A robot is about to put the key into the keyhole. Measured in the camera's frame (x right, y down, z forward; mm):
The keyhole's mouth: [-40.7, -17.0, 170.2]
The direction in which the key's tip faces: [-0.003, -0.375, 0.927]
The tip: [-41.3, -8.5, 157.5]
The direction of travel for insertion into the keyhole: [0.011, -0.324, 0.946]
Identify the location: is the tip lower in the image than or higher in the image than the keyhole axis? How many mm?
4.0 mm lower
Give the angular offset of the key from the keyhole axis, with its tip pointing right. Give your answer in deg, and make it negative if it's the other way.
-1
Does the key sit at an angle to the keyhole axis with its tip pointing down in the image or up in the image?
up
